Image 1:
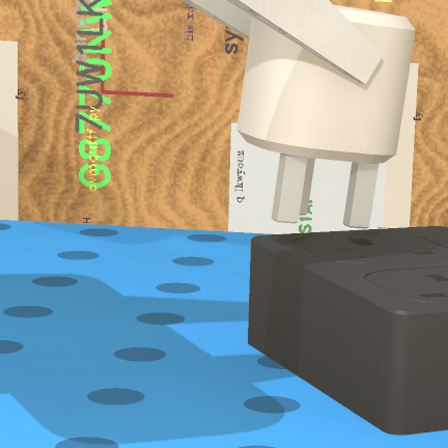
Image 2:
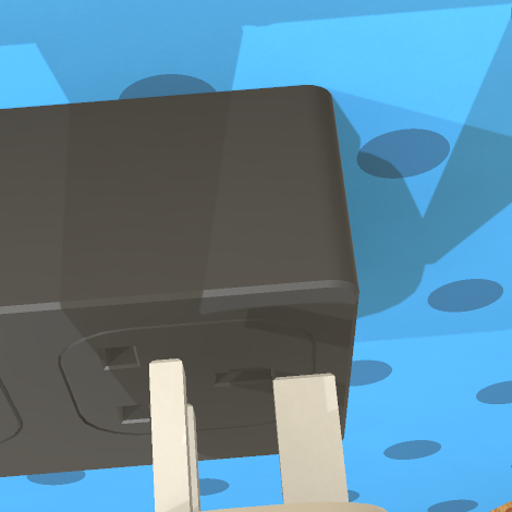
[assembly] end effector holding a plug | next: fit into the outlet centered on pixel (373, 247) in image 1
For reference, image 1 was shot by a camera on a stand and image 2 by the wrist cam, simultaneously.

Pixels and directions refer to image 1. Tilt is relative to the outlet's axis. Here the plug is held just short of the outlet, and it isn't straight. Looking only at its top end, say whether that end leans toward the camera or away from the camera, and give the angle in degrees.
Away from the camera, 2.8°
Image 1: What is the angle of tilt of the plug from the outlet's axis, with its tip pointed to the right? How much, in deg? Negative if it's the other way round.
-5.8
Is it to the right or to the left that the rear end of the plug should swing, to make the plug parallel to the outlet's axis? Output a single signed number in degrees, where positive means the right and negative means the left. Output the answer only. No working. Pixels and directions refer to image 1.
-5.8
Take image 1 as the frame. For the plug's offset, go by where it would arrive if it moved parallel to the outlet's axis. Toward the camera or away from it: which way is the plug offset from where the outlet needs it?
Toward
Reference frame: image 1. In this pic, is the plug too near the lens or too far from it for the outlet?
Too near
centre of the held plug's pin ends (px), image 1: (305, 217)
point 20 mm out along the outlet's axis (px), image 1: (377, 177)
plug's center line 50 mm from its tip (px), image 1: (331, 39)
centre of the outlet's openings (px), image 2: (192, 382)
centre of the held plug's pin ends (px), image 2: (246, 382)
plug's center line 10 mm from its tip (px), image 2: (252, 460)
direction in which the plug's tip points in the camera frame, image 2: [-0.07, -0.88, 0.47]
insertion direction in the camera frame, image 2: [-0.07, -0.82, 0.57]
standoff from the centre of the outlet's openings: 7.7 mm
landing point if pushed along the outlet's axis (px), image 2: (241, 328)
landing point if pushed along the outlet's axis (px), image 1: (304, 244)
